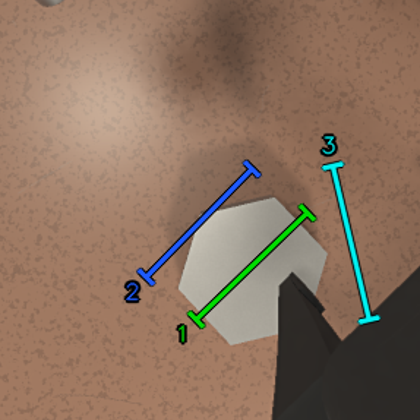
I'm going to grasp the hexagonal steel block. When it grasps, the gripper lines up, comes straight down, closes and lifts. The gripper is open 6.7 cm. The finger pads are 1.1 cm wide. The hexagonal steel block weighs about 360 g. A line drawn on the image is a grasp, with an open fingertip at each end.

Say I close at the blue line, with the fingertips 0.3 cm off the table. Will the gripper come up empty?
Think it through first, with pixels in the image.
Open fingertips: [146, 277] and [252, 169]
Way in: clear.
The fingers overlap it by 1.5 cm from their tips.
They meet a corner or a slope.
That's too steep for friction to hold.
Answer: Yes
